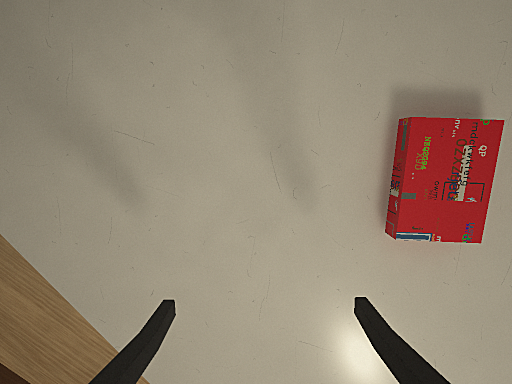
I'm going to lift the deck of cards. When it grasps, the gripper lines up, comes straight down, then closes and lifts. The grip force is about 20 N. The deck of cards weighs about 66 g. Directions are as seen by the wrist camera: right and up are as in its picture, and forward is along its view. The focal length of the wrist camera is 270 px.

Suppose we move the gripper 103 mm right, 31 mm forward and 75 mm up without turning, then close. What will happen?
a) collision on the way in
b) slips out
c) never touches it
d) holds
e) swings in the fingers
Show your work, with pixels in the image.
Open fingertips: (331, 185) and (483, 181)
Their height above the table: 5 mm
Way in: clear.
The fingers overlap it by 12 mm from their tips.
Width at the pads: 59 mm
Once gripped, the pads press on it head-on.
Weight: about 66 g
Center of mass: (439, 180), 3 mm horizontally from the middle of where it's gripped
The pads can hold that.
Answer: d
